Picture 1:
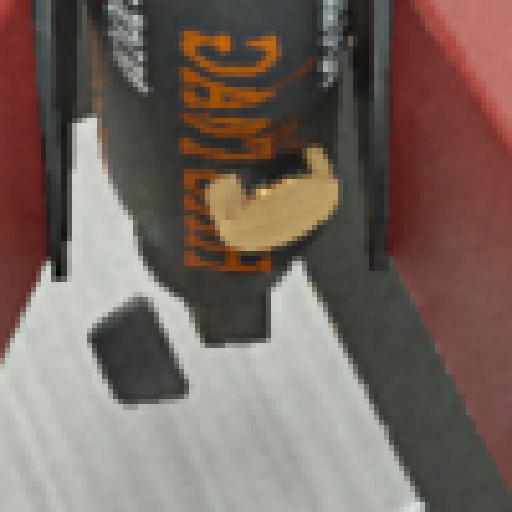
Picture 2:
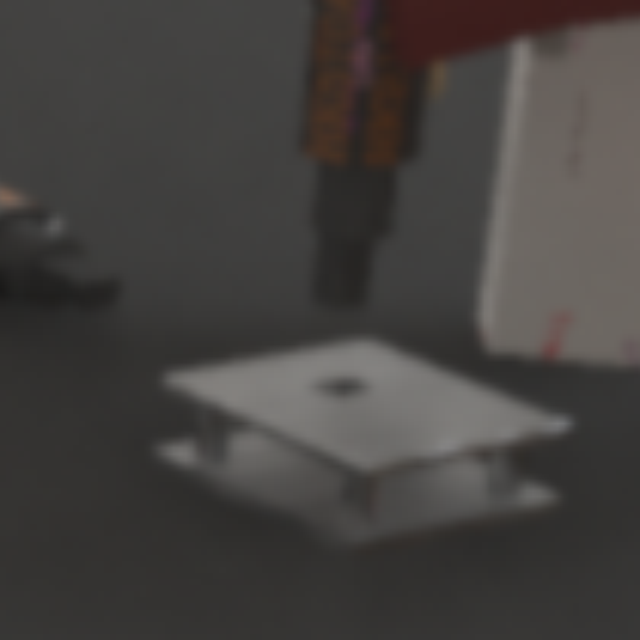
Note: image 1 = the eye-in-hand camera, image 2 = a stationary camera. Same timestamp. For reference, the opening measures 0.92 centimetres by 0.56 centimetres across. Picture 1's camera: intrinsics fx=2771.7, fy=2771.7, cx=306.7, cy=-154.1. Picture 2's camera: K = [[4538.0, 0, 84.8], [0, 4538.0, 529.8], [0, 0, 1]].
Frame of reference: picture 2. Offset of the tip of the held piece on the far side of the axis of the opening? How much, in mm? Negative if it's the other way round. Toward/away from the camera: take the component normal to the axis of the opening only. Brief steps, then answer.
Picture 2: tip at (341, 302), opening at (342, 386)
Picture 1: tip at (219, 303), opening at (135, 355)
Let g be the gap along the axis, d the offset away from picture 2's camera, and s the offset to the right in picture 2
s ≈ -1.6 mm
In picture 2 it looks 11.6 mm out along the axis: 0.95 g + 0.31 d = 11.6
In picture 1 it looks 6.2 mm across the axis (right is positive): 0.88 d - 0.47 s = 6.2
Solving: g = 10.2 mm, d = 6.2 mm
So: 6.2
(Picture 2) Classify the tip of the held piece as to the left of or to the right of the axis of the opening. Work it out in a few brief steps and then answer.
Tip at (341, 302), opening at (342, 386)
Gap along the axis ≈ 10.2 mm
Pushed straight in, it lands at (332, 372)
Its miss has a component of 11.2 px left
Scale that way ≈ 7.18 px/mm
Offset = 11.2 / 7.18 = 1.6 mm
So: Left
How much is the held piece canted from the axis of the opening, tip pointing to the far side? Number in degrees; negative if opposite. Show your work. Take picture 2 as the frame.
If it were straight, the held piece would be seen about 73° from end-on
It's seen about 73° from end-on
Its upper end leans 73 - 73 = 0°
So: 0
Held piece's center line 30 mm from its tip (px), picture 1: (214, 80)
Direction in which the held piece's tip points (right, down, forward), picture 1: [-0.01, 0.59, 0.81]
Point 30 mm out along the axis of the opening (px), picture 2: (367, 179)
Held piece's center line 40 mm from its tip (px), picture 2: (375, 23)
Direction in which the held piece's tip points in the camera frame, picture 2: [-0.10, 0.93, 0.34]
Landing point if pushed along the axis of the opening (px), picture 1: (221, 367)
